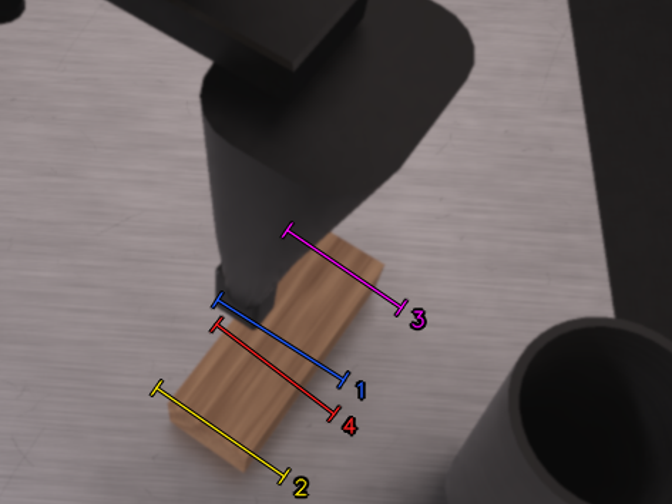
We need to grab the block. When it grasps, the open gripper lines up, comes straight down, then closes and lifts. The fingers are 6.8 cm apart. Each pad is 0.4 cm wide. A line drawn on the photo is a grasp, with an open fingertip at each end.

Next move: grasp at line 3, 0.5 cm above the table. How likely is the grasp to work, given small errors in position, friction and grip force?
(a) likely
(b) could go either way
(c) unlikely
a
